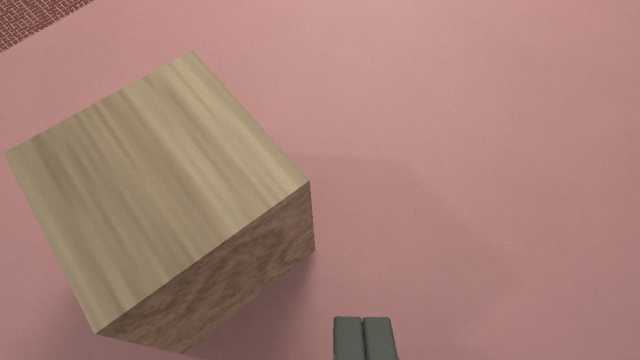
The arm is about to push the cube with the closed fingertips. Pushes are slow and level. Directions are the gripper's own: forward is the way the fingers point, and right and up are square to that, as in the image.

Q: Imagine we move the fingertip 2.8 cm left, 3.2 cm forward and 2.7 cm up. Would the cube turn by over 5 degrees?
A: Yes.

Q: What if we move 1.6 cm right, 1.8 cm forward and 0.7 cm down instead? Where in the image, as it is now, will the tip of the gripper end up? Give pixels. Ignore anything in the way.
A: (404, 305)

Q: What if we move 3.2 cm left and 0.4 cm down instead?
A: (253, 335)
